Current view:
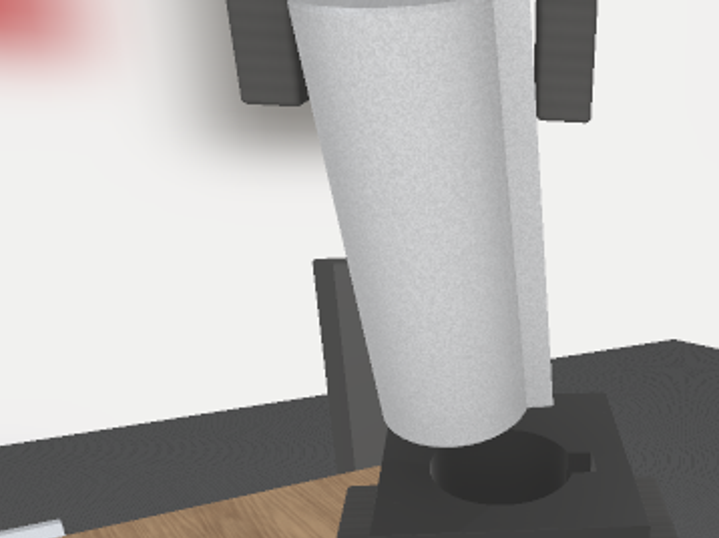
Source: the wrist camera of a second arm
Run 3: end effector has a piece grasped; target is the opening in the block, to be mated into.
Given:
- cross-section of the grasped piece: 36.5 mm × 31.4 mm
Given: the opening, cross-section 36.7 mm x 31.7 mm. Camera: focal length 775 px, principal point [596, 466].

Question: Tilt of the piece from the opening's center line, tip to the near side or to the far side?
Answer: Far side
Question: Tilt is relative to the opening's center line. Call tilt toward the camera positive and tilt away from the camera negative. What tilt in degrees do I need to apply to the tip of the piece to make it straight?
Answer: +7°
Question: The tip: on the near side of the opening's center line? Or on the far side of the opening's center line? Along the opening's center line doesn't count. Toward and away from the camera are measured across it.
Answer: Far side
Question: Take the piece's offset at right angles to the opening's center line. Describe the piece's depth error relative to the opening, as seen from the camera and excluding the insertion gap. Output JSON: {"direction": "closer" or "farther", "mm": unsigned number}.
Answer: {"direction": "farther", "mm": 5}
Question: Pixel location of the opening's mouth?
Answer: [501, 464]
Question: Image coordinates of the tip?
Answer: [456, 404]
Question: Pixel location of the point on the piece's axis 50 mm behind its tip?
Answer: [421, 173]
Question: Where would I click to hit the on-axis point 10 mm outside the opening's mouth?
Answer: [501, 425]
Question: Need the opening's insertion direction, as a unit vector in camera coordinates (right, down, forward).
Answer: [-0.06, 0.85, 0.53]
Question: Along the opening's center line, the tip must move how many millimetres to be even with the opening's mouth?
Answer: 13 mm
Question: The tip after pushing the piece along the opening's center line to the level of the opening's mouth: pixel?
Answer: [459, 454]
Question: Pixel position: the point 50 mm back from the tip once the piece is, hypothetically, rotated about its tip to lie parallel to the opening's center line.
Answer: [446, 163]
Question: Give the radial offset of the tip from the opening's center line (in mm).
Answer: 11 mm
